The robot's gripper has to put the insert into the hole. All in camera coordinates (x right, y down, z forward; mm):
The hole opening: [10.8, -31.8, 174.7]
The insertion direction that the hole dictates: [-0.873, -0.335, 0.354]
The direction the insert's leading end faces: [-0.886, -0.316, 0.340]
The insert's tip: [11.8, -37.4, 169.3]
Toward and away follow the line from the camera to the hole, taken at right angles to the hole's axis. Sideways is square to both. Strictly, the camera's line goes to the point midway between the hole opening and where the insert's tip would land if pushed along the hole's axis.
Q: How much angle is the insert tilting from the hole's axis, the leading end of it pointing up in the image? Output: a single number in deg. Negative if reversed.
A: -1
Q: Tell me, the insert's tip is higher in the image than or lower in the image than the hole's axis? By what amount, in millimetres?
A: 6.6 mm higher
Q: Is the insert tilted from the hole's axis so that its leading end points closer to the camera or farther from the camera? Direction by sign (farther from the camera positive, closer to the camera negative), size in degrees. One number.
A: -1
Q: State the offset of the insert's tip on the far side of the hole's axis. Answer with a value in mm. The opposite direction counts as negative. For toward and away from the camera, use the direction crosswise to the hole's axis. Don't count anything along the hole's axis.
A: -4.1
